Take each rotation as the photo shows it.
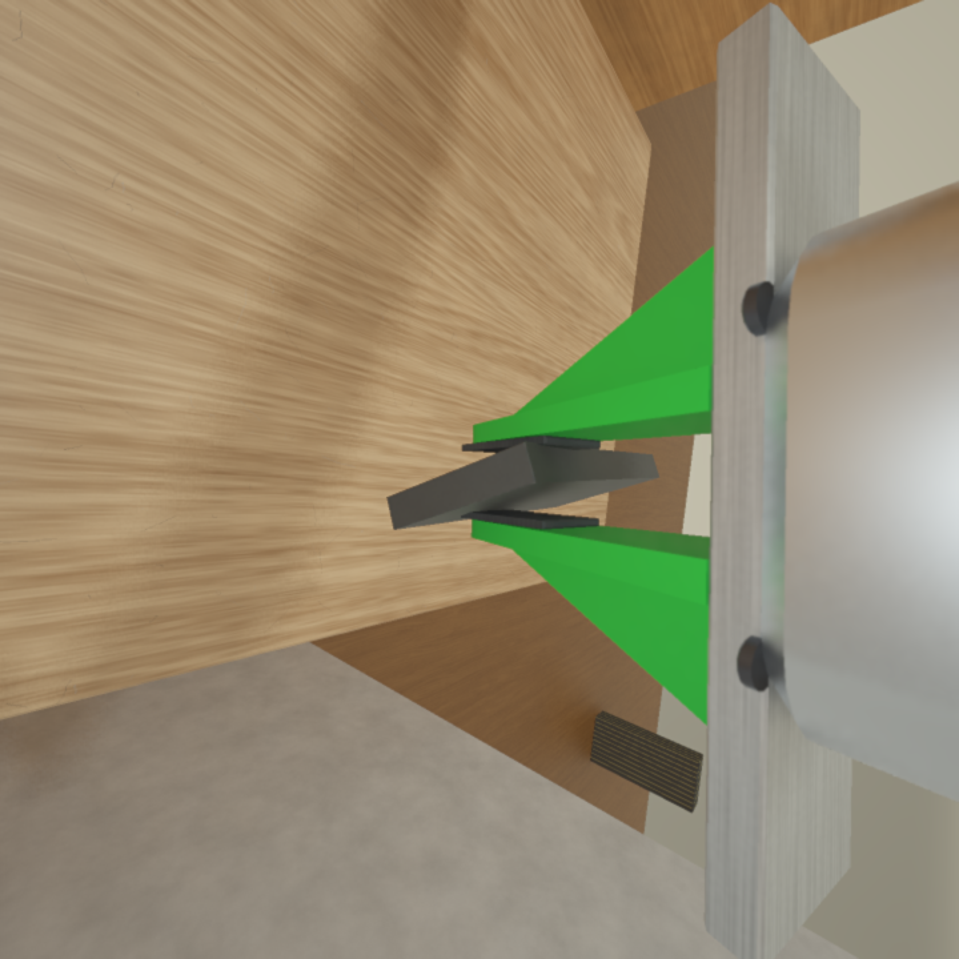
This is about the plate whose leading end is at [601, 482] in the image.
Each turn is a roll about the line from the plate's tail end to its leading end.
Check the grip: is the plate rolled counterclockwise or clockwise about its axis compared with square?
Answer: counterclockwise
